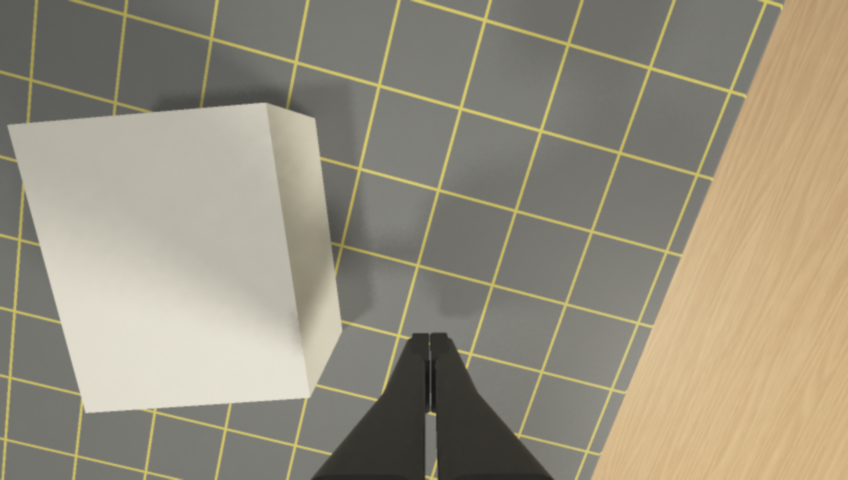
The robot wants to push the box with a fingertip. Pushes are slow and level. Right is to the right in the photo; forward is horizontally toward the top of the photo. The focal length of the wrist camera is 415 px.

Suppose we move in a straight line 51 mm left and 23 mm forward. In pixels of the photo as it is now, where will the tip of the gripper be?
[272, 290]

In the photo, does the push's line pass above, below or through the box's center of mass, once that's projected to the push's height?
Through it

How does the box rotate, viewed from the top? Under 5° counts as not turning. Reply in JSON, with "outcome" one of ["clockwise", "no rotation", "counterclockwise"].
{"outcome": "no rotation"}

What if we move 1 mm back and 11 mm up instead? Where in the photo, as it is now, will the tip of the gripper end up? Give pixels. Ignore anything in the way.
[430, 378]
